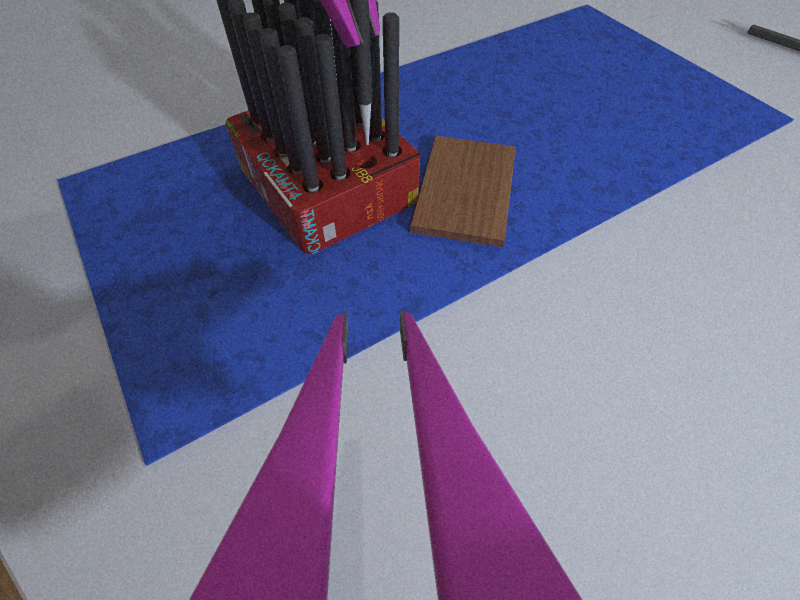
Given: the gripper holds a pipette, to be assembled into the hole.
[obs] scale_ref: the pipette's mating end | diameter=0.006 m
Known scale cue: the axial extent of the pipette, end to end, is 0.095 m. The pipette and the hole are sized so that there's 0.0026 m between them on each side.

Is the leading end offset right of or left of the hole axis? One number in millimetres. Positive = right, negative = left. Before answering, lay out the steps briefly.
Leading end at [367, 144], hole at [366, 161]
Gap along the axis ≈ 9.2 mm
Pushed straight in, it lands at [368, 158]
Its miss has a component of 1.9 px right
Scale that way ≈ 1.83 px/mm
Offset = 1.9 / 1.83 = 1.0 mm
Answer: 1.0
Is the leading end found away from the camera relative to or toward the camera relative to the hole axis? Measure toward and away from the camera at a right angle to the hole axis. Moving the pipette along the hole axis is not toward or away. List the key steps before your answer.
Leading end at [367, 144], hole at [366, 161]
Gap along the axis ≈ 9.2 mm
Pushed straight in, it lands at [368, 158]
Its miss has a component of 3.2 px away from the camera
Scale that way ≈ 1.2 px/mm
Offset = 3.2 / 1.2 = 2.7 mm
Answer: away
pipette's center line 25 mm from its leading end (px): [365, 101]
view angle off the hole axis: 51°
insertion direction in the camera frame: [-0.01, 0.57, 0.82]
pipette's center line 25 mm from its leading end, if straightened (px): [364, 101]
